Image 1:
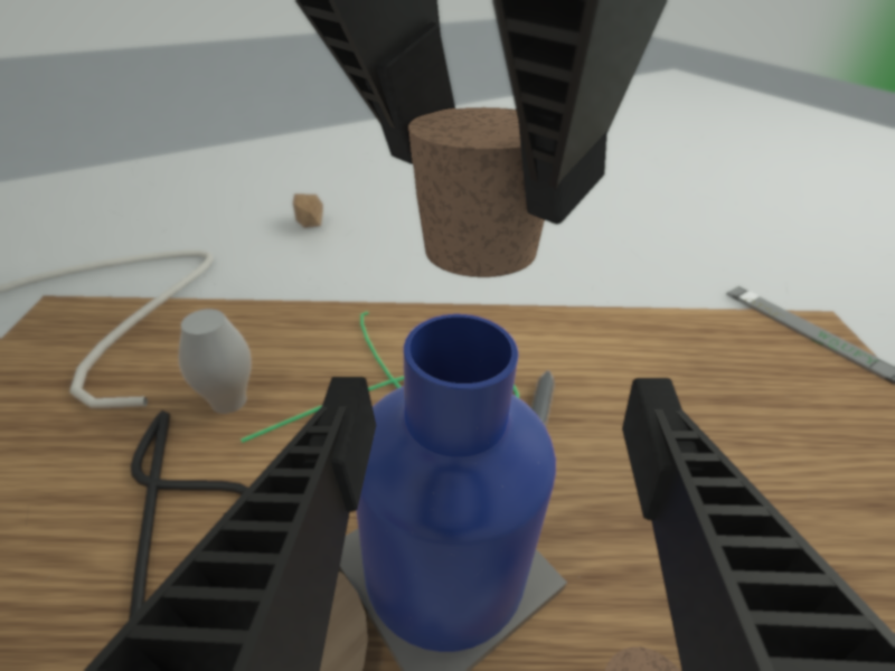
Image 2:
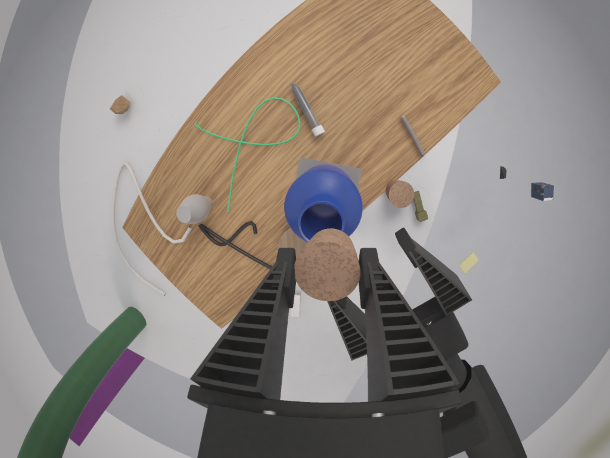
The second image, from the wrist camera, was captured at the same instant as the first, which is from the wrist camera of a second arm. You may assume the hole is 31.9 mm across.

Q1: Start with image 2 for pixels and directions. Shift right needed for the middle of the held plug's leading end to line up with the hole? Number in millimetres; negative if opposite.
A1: -7.8
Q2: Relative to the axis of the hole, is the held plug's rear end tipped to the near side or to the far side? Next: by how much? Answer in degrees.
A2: near side, 1°
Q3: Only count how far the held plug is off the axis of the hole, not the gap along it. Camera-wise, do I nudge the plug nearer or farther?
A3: nearer
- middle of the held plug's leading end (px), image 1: [480, 249]
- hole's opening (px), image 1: [460, 347]
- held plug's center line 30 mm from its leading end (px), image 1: [485, 126]
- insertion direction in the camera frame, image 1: [-0.04, 0.77, 0.64]
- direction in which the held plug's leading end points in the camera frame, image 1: [0.00, 0.81, 0.59]
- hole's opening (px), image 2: [321, 224]
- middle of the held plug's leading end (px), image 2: [331, 250]
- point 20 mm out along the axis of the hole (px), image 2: [320, 232]
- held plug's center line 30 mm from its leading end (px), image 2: [326, 273]
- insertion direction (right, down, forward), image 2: [0.10, -0.31, 0.95]
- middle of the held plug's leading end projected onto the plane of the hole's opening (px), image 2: [331, 229]
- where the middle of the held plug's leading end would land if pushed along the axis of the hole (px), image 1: [470, 366]
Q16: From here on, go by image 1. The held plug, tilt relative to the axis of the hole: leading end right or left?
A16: right
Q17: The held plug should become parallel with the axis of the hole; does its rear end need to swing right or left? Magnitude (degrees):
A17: right, 3°
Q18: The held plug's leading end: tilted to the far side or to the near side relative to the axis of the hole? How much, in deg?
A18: near side, 3°
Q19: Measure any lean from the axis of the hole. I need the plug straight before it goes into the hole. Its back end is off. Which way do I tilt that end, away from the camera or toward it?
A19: Toward the camera.
